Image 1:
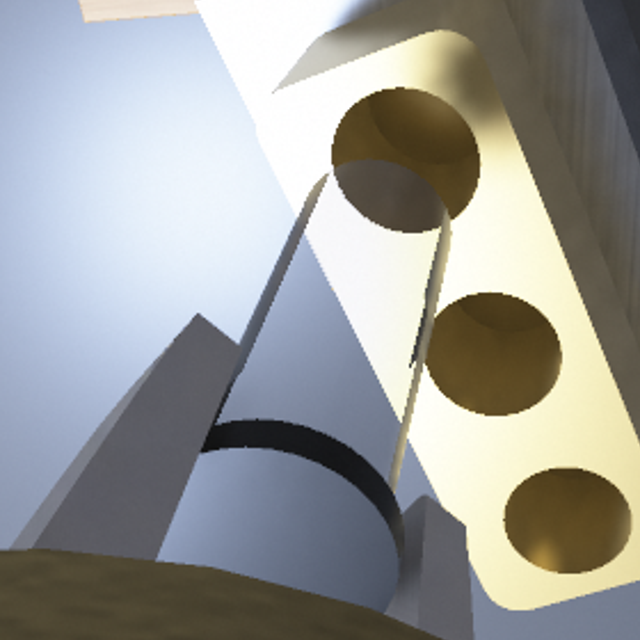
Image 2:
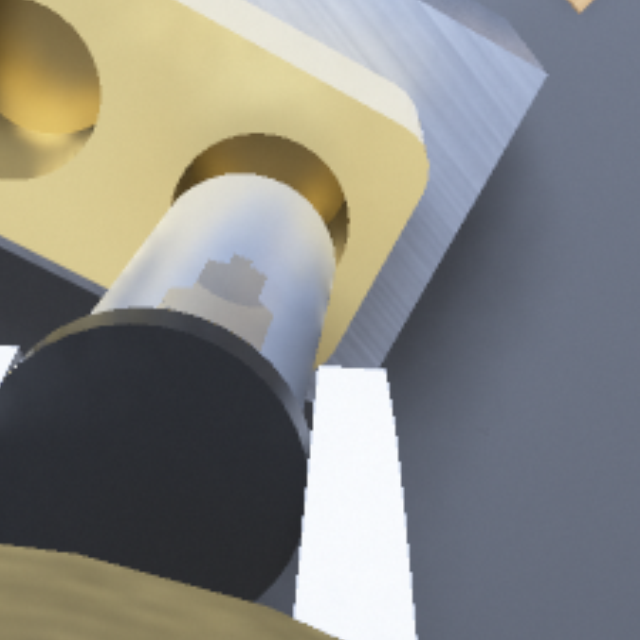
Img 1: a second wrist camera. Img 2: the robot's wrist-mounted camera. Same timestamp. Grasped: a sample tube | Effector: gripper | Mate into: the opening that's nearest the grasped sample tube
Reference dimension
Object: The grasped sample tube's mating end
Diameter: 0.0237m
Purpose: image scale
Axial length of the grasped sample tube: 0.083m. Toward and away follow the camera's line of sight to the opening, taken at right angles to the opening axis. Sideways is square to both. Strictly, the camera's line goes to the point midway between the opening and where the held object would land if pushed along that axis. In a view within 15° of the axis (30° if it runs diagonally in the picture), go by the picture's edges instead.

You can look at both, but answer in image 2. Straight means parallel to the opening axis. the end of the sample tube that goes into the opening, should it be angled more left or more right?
left
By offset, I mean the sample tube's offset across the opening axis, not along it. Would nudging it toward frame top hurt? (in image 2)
Yes
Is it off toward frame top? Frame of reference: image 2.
Yes
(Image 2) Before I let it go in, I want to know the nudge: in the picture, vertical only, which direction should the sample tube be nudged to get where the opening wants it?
Down
